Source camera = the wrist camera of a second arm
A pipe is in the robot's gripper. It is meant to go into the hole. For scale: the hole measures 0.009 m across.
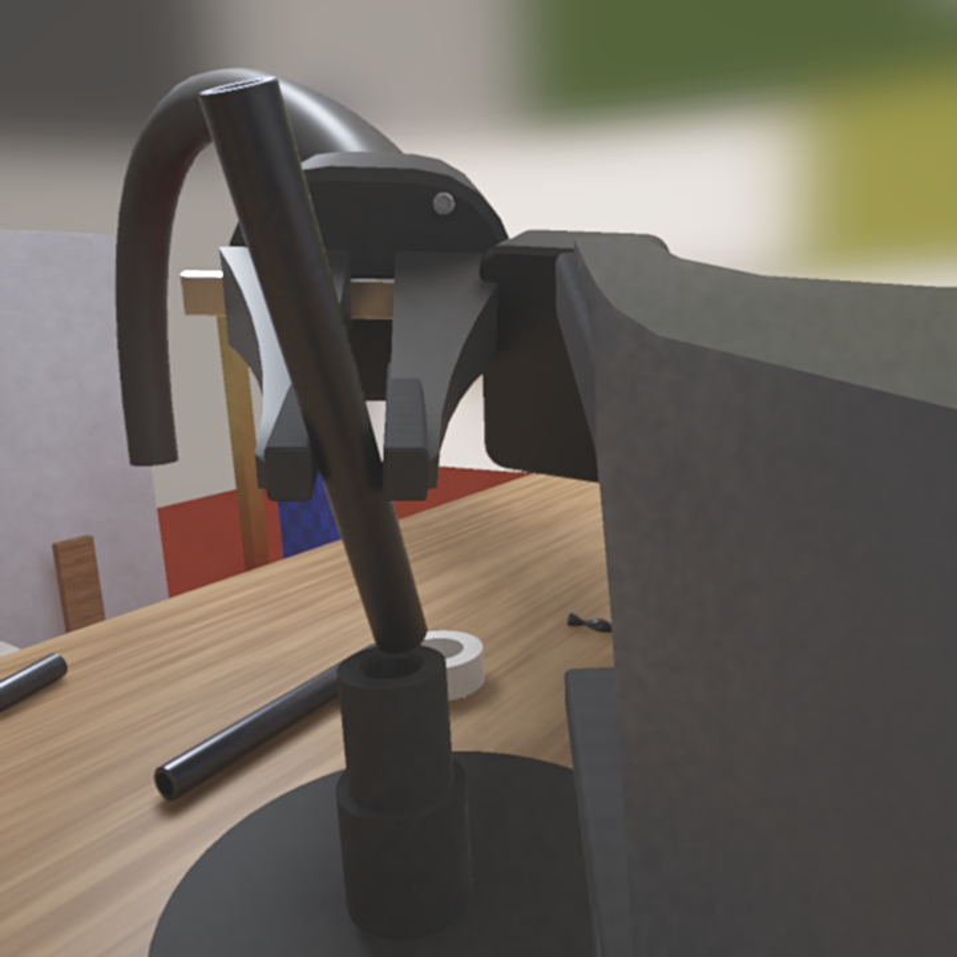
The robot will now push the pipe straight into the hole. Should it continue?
Not yet. Swing the pipe's top 9.4° right and 19.9° to the far side, pivoting on its tip. Shift the pipe 2 mm left. Then guide it straight in.
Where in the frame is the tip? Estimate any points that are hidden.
(401, 634)
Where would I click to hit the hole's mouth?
(391, 665)
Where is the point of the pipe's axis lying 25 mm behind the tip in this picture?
(363, 507)
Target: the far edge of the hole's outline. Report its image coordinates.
(391, 654)
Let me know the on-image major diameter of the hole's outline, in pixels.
56
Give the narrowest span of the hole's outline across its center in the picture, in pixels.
23
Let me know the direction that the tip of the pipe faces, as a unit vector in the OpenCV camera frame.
[0.17, 0.83, 0.52]
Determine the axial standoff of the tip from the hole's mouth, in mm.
5
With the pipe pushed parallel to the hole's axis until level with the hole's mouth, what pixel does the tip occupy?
(403, 665)
